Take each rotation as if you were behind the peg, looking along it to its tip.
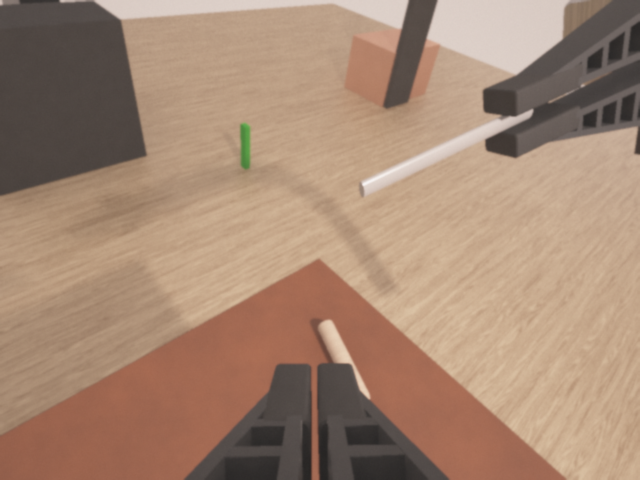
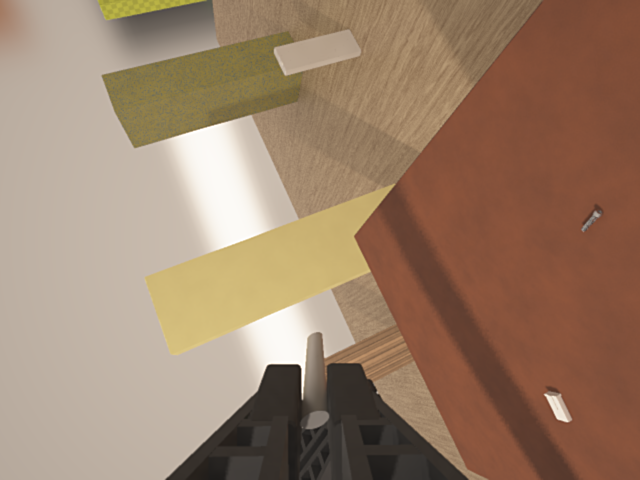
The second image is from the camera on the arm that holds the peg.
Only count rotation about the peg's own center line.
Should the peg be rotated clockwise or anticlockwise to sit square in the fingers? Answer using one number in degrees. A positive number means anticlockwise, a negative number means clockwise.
-20.8
